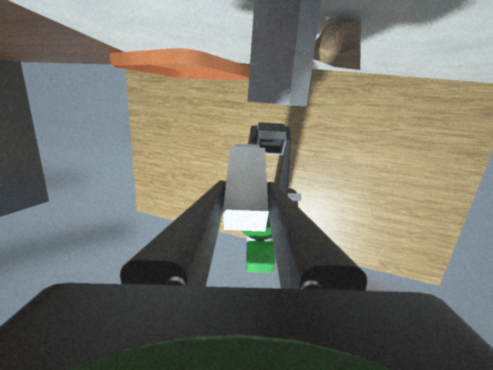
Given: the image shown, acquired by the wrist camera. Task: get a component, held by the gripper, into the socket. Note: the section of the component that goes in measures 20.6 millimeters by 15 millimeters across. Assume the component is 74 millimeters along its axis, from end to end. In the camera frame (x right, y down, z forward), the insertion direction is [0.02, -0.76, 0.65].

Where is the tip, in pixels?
[247, 151]

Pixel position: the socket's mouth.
[271, 146]

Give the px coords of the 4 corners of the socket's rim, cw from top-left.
[260, 139], [284, 140], [281, 153], [258, 152]

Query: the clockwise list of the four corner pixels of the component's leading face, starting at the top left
[236, 143], [259, 145], [257, 157], [235, 156]

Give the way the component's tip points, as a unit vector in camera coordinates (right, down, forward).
[0.02, -0.73, 0.69]

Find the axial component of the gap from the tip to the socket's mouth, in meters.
0.010 m

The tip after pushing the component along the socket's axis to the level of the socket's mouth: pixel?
[247, 143]

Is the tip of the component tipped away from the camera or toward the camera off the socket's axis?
away

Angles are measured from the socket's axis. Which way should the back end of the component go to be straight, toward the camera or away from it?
Away from the camera, by 3.0°.

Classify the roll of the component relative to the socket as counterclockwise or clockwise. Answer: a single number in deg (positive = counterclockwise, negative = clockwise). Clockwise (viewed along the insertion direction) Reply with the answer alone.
1.2

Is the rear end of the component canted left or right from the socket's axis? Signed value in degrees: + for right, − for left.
0.3

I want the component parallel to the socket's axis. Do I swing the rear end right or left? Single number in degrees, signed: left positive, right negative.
0.3

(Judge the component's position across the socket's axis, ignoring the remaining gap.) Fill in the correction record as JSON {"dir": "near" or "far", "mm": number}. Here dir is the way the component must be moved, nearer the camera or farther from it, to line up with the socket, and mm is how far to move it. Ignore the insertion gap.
{"dir": "far", "mm": 5}

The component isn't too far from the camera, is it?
No, it isn't.

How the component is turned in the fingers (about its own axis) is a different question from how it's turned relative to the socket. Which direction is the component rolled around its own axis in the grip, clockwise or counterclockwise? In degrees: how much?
clockwise, 1.2°
